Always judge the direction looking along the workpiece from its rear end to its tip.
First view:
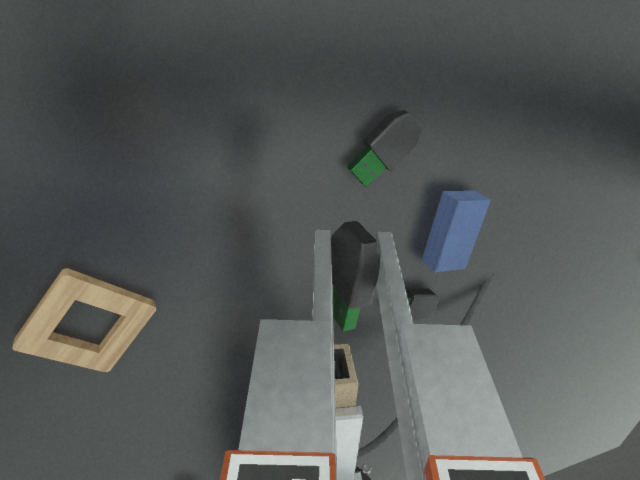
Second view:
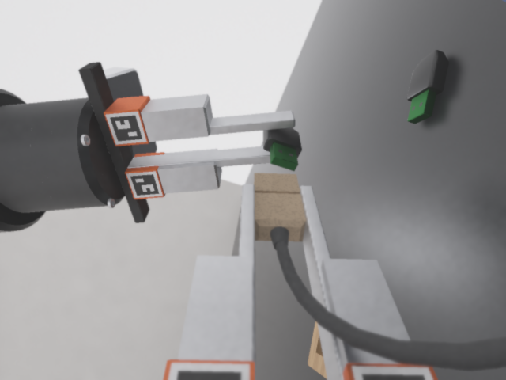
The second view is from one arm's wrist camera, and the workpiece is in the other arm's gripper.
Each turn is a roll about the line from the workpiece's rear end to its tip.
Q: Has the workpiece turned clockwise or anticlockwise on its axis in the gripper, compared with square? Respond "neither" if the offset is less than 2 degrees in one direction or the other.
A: Anticlockwise

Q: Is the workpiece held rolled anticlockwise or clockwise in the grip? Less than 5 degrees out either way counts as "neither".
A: Anticlockwise
